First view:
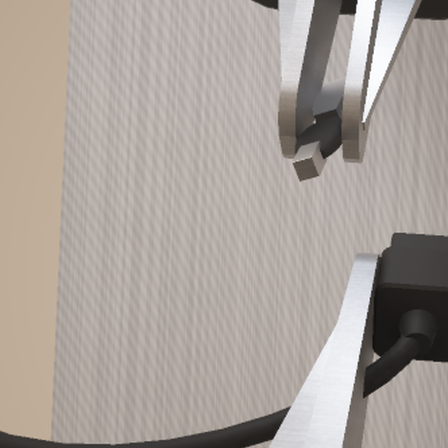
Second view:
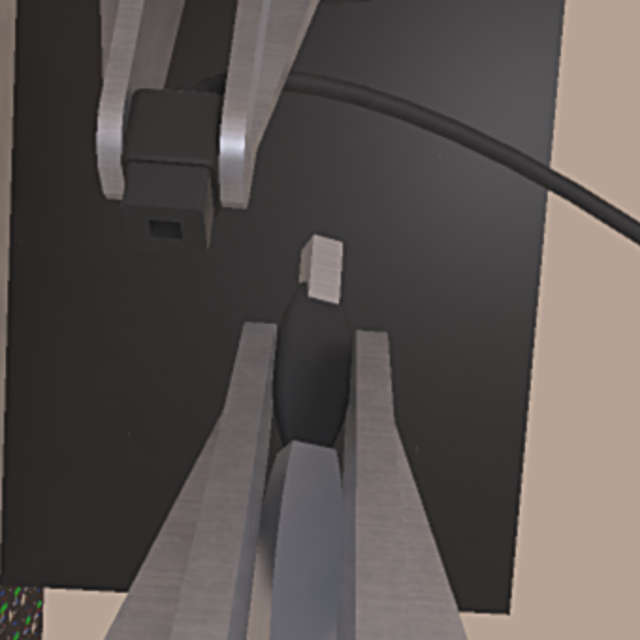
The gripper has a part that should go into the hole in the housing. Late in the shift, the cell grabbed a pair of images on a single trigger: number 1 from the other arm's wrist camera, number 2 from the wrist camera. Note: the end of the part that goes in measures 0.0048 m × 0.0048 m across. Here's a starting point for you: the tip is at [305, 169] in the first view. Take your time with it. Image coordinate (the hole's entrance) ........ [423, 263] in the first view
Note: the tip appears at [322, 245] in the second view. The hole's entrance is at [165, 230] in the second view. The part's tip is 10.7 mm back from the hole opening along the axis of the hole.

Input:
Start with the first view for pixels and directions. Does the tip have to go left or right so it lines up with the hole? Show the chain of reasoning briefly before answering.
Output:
Tip at [305, 169], hole at [423, 263]
Gap along the axis ≈ 10.7 mm
Pushed straight in, it lands at [296, 188]
Its miss has a component of 141.1 px left
Scale that way ≈ 4.74 px/mm
Offset = 141.1 / 4.74 = 29.8 mm
Answer: right

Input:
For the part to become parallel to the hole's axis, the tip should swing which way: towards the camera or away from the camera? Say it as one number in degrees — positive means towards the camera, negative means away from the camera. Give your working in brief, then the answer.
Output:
Tip at [305, 169]
50 mm back along its center line: [337, 105]
If it were straight, that would be at [337, 103]
The difference has a component of 2.0 px away from the camera
At about 3.45 px/mm, that's 2.0 / 3.45 = 0.6 mm
Its tail end leans asin(0.6 / 50) = 1° that way, so its tip points towards the camera
Answer: -1

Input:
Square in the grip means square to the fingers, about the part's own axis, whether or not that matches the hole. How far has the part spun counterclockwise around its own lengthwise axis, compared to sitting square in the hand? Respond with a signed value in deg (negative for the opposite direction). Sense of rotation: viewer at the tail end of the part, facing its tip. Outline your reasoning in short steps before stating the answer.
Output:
Across its tip, its midline runs from [301, 159] to [309, 179]
Square in the fingers, that would run from [305, 159] to [305, 179]
So it's rolled about 20° clockwise
Answer: -20

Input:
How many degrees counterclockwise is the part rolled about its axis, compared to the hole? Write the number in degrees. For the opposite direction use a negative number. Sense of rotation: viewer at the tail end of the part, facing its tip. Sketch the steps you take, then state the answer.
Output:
Across its tip, its midline runs from [301, 159] to [309, 179]
Matched to the hole, that would run from [305, 159] to [305, 179]
So it's rolled about 20° clockwise
Answer: -20

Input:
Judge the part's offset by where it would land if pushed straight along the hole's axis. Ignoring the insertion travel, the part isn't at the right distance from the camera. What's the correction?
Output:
Move it farther from the camera.

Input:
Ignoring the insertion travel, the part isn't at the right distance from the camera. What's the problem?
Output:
It's too close to the camera.
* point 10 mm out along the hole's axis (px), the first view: [424, 242]
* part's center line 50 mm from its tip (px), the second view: [297, 568]
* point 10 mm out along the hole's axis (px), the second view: [157, 280]
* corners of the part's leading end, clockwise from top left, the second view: [313, 234], [343, 242], [330, 256], [302, 249]
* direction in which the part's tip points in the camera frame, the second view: [0.08, -0.91, 0.41]
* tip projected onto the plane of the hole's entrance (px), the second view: [326, 188]

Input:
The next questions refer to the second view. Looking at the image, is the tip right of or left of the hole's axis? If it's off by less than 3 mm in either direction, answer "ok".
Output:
right

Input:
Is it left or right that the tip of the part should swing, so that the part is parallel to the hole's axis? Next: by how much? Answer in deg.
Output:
0 degrees
